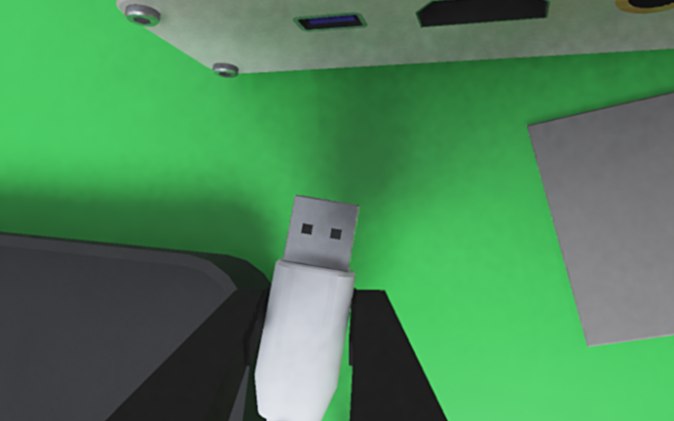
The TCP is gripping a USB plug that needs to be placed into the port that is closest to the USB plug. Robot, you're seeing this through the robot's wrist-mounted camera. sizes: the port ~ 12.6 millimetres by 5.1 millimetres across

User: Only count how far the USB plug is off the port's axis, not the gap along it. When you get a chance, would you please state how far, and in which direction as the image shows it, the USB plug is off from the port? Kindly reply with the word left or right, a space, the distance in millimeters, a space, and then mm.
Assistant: right 2 mm
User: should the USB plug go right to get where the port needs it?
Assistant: no
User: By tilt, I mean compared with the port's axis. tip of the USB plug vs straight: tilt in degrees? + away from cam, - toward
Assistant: -6°
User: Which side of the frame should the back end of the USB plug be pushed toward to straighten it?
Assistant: Right
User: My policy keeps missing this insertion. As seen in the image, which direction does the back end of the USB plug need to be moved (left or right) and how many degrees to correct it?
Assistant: Right, 7 degrees
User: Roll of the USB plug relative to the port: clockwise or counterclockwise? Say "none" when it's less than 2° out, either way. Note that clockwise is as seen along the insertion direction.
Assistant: clockwise
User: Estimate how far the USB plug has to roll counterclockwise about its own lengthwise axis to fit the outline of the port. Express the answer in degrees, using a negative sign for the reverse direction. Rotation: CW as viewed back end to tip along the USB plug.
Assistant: +15
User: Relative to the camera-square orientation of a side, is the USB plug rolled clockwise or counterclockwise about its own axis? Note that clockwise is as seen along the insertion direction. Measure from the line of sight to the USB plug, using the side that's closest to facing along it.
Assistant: counterclockwise
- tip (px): [328, 199]
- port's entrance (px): [330, 22]
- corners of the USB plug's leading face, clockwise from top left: [294, 194], [298, 194], [360, 205], [359, 205]
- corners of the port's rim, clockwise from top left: [296, 19], [356, 14], [363, 25], [306, 30]
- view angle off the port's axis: 65°
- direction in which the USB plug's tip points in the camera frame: [0.16, -0.98, 0.13]
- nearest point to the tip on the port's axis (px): [318, 199]
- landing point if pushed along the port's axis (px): [338, 22]
